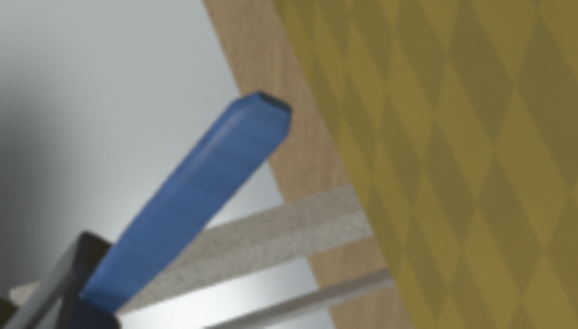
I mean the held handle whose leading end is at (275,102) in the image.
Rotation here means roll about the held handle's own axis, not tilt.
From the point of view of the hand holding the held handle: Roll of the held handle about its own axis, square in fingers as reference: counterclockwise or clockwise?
clockwise

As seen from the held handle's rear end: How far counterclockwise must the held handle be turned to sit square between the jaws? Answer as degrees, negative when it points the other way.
8.3

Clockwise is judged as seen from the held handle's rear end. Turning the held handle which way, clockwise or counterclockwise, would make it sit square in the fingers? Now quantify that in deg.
counterclockwise, 8.3 degrees

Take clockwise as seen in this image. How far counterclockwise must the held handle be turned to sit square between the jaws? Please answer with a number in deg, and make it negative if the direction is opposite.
-8.3
